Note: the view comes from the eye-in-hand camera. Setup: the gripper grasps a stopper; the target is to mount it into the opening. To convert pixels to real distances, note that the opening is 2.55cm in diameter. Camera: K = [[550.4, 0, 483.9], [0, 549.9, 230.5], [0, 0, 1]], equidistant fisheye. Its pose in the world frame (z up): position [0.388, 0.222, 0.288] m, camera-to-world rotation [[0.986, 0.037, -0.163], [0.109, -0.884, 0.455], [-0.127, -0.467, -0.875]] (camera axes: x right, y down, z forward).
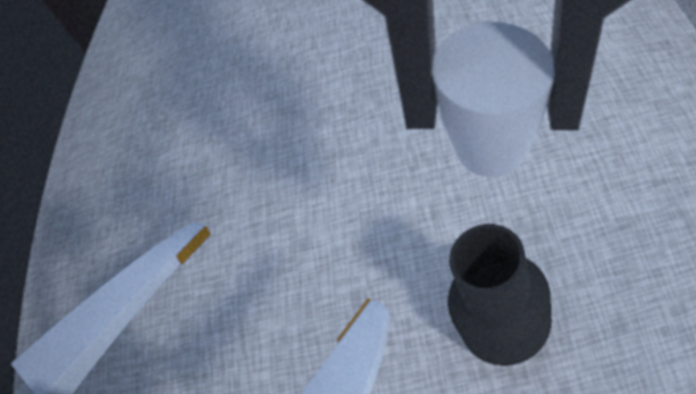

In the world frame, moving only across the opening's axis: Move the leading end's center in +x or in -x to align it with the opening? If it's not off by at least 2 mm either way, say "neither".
-x
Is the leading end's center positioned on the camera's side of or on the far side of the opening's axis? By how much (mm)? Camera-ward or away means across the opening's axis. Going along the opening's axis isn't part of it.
2.0 mm to the camera's side
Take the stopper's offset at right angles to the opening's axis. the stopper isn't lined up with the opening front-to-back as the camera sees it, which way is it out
forward, toward the camera
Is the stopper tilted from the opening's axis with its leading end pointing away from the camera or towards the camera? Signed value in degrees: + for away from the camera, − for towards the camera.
6
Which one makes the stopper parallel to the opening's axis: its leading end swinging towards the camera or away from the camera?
Towards
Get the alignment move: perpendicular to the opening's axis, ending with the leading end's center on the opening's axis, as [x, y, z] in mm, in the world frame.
[-9.8, -1.0, 0.0]
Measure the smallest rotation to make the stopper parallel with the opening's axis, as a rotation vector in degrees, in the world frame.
[-4, -8, 0]
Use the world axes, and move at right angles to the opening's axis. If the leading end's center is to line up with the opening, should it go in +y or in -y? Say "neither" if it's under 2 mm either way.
neither
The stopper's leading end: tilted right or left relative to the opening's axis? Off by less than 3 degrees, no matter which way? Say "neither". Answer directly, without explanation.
Left
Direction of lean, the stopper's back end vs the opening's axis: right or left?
Right
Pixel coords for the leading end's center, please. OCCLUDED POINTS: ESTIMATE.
(491, 145)
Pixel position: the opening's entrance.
(486, 257)
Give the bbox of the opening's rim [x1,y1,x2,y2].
[453, 227, 520, 288]
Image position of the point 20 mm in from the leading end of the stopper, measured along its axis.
(492, 101)
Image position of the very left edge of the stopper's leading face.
(456, 152)
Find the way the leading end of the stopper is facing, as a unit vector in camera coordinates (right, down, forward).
[0.00, 0.40, 0.92]
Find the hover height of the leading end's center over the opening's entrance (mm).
69.3
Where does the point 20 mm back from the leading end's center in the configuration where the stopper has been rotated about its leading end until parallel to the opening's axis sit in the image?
(481, 96)
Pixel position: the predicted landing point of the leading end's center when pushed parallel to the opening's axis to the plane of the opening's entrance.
(512, 256)
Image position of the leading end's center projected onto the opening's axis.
(455, 148)
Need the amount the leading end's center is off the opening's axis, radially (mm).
9.8
